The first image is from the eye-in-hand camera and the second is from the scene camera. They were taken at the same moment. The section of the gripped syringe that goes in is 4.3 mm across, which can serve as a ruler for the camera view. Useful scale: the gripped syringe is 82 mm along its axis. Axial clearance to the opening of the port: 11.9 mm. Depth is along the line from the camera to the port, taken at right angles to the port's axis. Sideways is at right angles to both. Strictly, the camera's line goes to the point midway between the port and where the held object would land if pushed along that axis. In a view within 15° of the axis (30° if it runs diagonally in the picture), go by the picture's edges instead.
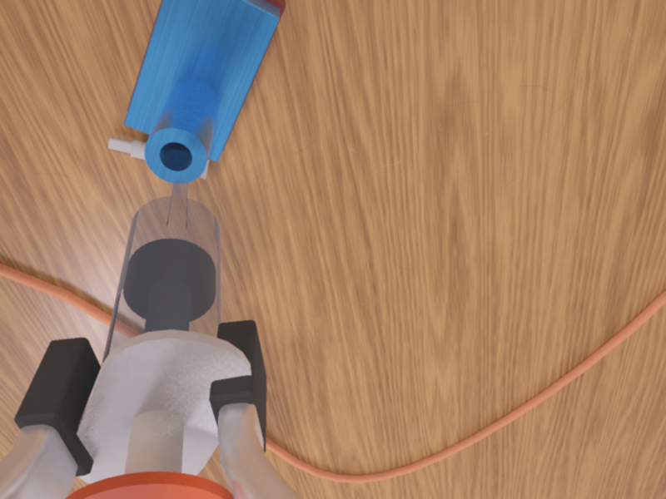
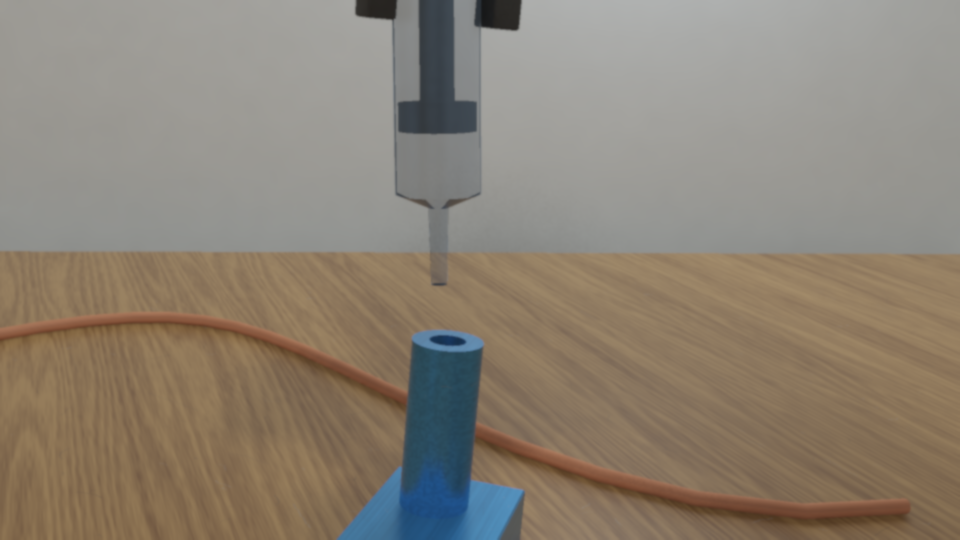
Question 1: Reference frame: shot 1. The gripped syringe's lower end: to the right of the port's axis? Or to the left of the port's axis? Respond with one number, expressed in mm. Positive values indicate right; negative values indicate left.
3
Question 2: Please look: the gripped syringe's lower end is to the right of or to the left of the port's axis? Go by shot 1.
right
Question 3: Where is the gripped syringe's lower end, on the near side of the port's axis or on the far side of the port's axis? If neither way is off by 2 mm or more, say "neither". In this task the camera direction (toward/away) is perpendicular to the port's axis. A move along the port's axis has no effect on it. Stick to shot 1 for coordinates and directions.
neither
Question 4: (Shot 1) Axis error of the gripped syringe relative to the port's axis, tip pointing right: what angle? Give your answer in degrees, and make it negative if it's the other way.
-5
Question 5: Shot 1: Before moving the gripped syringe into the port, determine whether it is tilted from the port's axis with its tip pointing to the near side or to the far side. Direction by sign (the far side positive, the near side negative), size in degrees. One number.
0
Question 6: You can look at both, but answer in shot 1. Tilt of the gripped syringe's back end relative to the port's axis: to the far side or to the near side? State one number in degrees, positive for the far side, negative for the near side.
0
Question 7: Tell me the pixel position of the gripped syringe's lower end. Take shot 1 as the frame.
(180,184)
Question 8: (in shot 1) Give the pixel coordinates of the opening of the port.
(175,156)
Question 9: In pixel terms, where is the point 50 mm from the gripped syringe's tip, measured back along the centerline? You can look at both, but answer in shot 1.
(166,339)
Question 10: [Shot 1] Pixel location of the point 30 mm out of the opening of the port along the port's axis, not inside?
(154,219)
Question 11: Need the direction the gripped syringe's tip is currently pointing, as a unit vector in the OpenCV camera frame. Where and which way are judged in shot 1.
[-0.17, -0.62, 0.77]
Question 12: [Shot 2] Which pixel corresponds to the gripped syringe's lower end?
(439,284)
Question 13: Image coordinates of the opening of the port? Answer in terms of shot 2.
(447,340)
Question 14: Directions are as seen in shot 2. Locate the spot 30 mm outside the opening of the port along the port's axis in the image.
(459,203)
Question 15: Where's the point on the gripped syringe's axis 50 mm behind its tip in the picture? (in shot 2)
(436,45)
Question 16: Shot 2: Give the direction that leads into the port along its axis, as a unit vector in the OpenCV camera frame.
[-0.09, 0.97, 0.22]
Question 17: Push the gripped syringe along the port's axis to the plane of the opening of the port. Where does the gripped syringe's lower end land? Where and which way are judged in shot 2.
(434,337)
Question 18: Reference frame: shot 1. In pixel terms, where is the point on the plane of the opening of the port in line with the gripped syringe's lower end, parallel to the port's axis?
(187,162)
